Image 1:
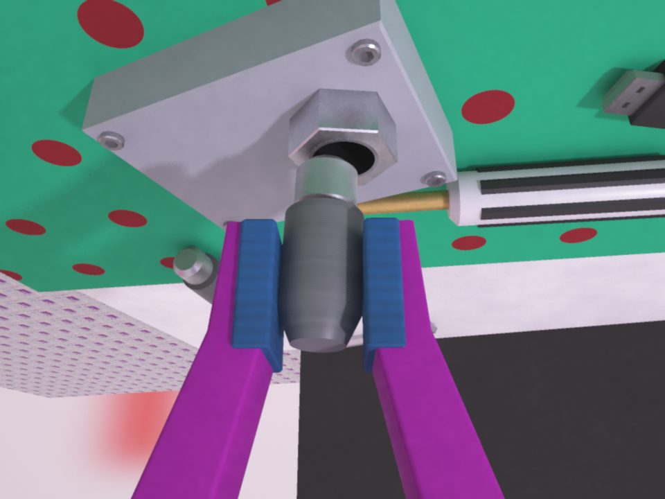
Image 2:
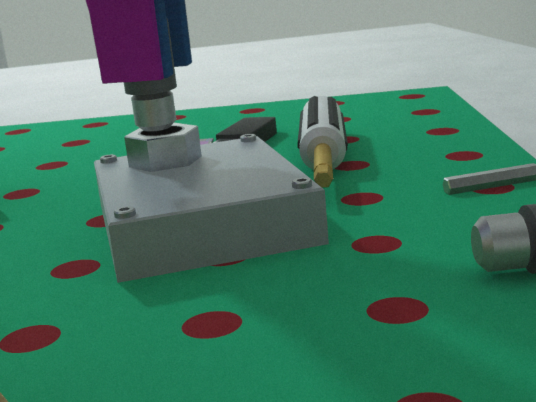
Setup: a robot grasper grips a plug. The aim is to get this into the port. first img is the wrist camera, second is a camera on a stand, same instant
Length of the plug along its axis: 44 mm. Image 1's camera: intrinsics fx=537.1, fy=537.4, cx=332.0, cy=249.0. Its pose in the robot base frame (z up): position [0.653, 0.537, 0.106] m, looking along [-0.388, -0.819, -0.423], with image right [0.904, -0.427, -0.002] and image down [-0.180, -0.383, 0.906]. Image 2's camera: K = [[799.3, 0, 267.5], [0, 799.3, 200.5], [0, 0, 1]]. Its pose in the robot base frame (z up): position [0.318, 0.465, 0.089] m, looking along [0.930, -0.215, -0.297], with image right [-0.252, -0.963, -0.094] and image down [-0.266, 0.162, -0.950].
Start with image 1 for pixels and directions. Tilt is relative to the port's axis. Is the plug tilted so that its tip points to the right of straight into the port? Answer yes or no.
yes

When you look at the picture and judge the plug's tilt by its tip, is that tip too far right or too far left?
The tip is too far right.

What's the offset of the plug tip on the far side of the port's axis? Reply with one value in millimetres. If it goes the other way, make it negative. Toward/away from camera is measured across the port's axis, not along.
0

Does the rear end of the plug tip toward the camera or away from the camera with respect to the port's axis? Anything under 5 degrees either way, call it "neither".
neither

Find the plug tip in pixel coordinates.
[327, 167]

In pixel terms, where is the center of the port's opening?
[343, 160]

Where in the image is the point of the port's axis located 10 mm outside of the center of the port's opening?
[343, 195]

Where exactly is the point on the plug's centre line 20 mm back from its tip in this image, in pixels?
[323, 240]

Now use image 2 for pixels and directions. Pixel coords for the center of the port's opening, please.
[161, 130]

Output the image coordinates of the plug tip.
[156, 127]

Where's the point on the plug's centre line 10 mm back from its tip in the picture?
[152, 100]

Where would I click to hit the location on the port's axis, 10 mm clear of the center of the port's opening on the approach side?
[157, 103]

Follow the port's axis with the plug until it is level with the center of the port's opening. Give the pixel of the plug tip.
[157, 133]

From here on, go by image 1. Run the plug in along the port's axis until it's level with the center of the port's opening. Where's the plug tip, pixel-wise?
[327, 159]

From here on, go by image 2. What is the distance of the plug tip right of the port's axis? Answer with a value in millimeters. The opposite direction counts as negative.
-2
